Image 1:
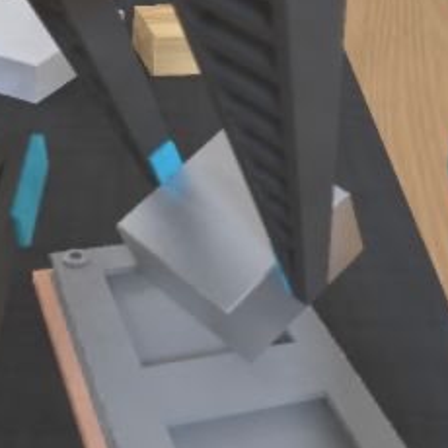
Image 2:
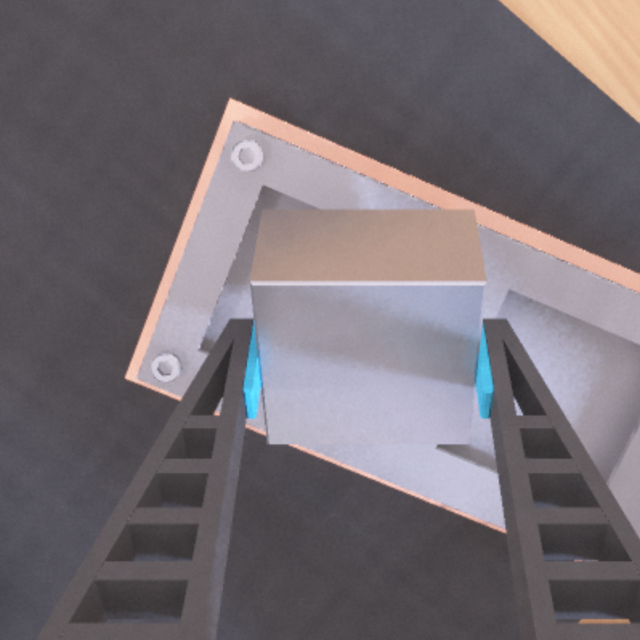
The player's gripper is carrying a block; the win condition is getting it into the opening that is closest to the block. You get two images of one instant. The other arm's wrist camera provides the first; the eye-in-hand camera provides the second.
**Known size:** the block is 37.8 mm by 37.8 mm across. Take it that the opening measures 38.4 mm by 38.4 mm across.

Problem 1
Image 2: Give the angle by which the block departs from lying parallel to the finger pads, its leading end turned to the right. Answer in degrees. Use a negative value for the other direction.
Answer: 0
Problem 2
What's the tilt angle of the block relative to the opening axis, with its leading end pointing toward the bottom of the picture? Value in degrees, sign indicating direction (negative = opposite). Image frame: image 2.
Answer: -28
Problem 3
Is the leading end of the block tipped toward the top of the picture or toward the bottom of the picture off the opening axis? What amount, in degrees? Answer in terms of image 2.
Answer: Up, 28°
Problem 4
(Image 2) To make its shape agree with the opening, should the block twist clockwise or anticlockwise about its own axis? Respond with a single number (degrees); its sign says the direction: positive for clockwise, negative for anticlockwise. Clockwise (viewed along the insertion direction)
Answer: 22
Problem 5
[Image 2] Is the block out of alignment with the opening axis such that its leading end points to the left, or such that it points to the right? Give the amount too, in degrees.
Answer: Left, 1°
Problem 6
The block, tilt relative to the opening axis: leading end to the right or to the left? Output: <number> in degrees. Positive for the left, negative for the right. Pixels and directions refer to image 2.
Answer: 1
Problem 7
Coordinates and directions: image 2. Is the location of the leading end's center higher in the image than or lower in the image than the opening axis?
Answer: Higher
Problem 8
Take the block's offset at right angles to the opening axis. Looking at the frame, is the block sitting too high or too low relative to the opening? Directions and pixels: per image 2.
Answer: Too high
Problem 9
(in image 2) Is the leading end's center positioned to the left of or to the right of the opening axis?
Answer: Right
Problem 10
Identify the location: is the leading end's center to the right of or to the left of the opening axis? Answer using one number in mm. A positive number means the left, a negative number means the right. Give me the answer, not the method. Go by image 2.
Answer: -12
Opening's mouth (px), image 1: (195, 304)
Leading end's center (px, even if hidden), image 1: (252, 264)
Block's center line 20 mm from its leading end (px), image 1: (232, 215)
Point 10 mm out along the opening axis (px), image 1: (198, 272)
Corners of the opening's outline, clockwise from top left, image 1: (101, 269), (240, 251), (295, 341), (141, 367)
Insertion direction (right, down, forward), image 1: [-0.11, 0.87, 0.47]
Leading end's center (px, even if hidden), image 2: (368, 291)
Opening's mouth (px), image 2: (313, 304)
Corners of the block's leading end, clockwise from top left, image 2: (265, 210), (471, 210), (457, 363), (278, 363)
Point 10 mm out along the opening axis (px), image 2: (309, 313)
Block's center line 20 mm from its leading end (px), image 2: (368, 361)
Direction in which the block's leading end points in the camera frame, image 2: [0.00, -0.64, 0.77]
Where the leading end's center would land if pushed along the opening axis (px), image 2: (370, 278)
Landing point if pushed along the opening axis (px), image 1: (244, 321)
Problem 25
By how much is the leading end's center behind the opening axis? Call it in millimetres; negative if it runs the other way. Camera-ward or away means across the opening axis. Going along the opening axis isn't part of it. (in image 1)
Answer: -4
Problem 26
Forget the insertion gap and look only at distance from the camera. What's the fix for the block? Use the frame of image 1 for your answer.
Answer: Move it away from the camera.
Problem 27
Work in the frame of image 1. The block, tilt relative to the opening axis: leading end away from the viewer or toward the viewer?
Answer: Away
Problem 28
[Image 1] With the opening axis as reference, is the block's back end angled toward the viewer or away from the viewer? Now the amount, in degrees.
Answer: Toward, 22°
